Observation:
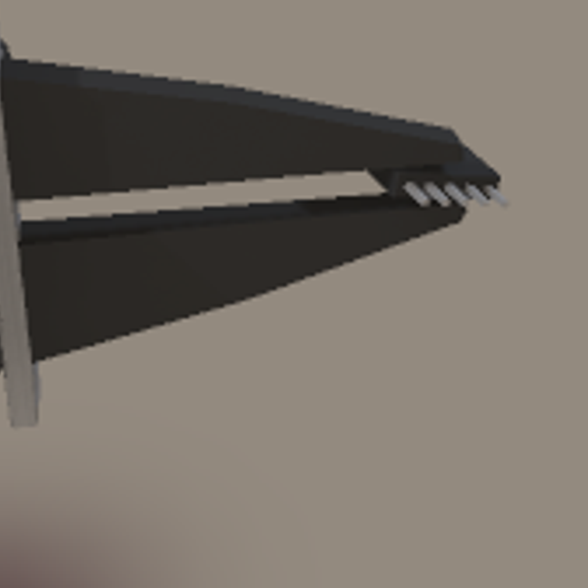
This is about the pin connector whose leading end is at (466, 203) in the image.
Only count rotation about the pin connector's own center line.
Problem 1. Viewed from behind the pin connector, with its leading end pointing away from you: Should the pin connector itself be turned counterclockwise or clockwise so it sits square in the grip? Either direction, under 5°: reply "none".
Clockwise

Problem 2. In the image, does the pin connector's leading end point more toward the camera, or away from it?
Toward

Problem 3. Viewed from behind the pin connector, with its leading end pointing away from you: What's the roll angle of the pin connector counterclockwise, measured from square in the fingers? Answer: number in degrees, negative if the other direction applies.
13.1

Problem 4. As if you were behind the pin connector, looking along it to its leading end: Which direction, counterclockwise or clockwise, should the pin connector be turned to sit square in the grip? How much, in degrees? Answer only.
Clockwise, 13.1°
